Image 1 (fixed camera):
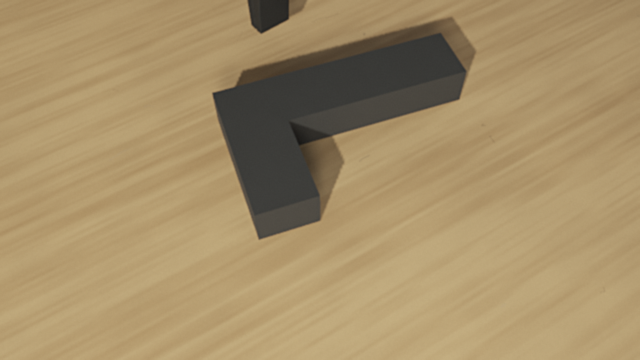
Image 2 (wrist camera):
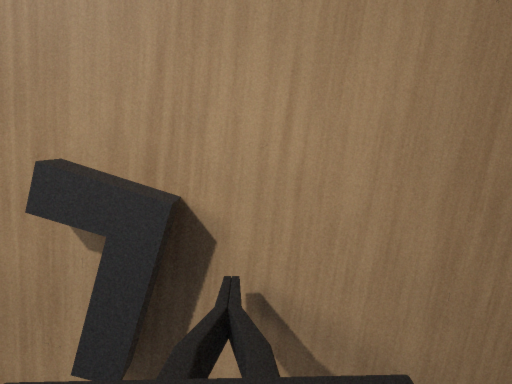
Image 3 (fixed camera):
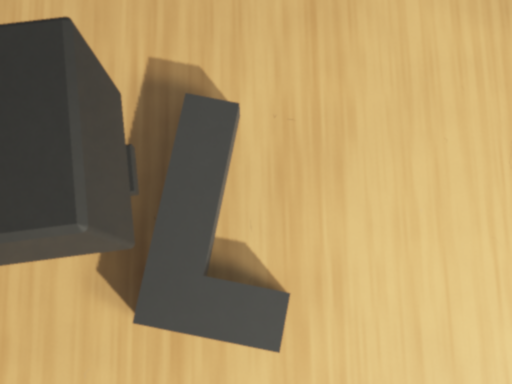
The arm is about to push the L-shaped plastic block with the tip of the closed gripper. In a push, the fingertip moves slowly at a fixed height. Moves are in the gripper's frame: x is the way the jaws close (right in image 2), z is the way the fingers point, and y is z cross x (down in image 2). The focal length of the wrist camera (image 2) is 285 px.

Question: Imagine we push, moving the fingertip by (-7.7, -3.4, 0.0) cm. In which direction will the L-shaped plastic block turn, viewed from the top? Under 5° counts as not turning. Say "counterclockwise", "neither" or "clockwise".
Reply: counterclockwise
